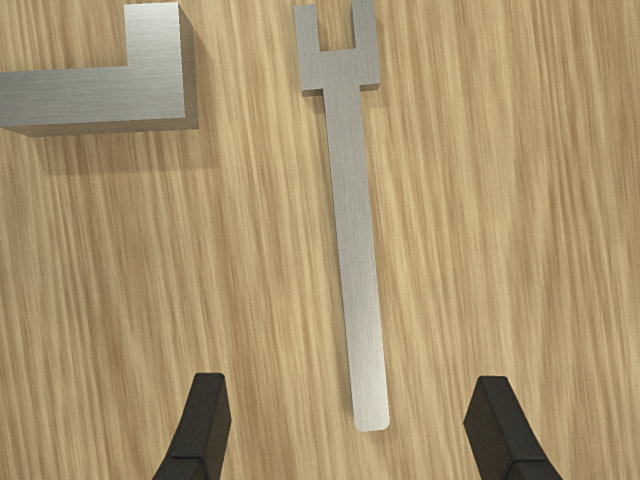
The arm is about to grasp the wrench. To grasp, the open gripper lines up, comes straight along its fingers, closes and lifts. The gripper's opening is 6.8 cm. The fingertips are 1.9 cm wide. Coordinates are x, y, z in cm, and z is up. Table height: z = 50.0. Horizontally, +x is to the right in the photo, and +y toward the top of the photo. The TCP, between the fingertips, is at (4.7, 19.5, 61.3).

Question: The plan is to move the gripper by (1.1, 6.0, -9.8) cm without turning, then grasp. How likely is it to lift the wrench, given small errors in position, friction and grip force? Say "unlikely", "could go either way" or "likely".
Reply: could go either way

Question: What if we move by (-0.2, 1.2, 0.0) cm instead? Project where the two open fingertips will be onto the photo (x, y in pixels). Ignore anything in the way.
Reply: (221, 355) and (462, 358)

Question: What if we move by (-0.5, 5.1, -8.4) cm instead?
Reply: (255, 221) and (395, 223)
